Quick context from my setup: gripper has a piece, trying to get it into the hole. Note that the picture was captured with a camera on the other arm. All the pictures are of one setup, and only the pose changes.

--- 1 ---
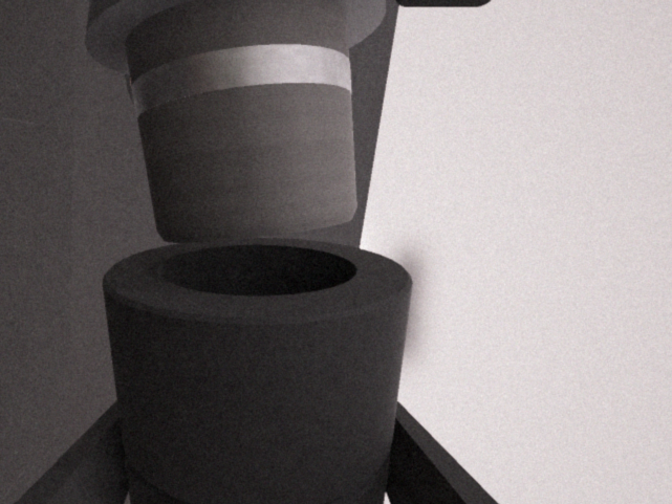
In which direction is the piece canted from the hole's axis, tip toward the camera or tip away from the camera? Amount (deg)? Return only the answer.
toward, 5°
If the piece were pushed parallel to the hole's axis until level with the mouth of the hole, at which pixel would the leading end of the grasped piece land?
(257, 265)

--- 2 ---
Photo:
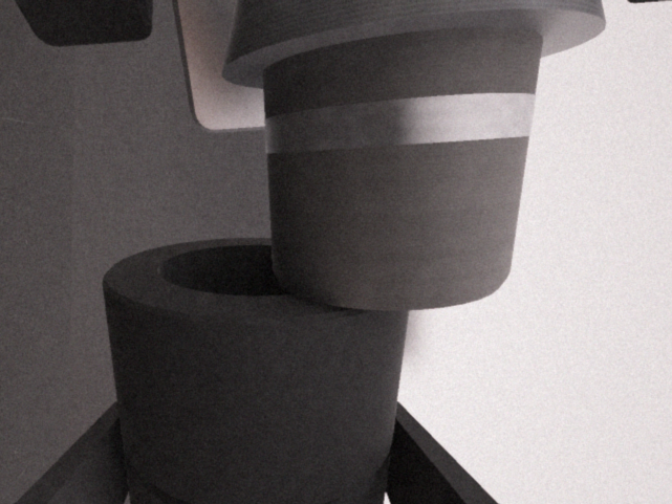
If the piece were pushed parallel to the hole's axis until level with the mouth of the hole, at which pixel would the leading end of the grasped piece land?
(381, 281)

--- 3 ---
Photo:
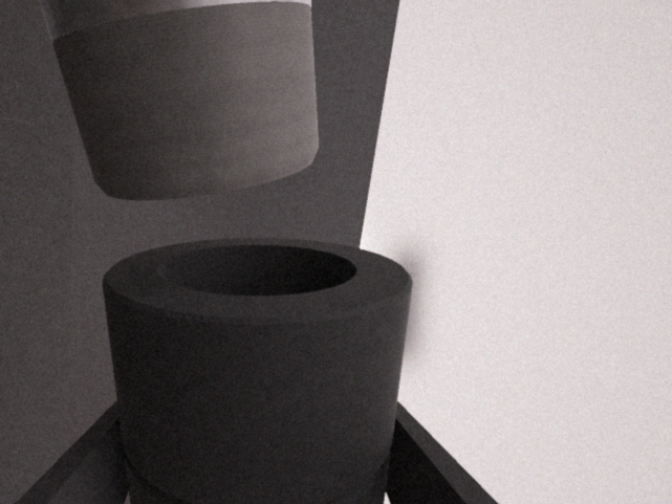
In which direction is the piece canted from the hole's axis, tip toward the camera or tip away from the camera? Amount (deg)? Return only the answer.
away, 8°
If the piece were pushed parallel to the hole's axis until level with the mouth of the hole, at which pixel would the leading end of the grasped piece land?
(213, 272)

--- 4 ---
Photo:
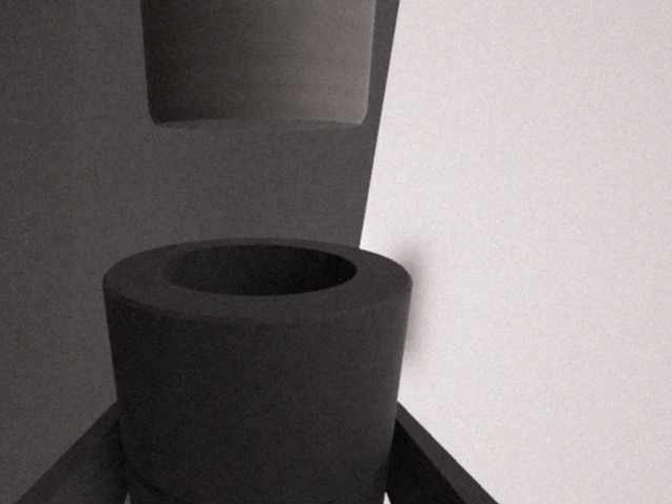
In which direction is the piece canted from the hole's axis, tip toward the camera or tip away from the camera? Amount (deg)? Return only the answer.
0°
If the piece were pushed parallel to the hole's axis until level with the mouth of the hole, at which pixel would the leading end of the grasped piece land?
(257, 264)
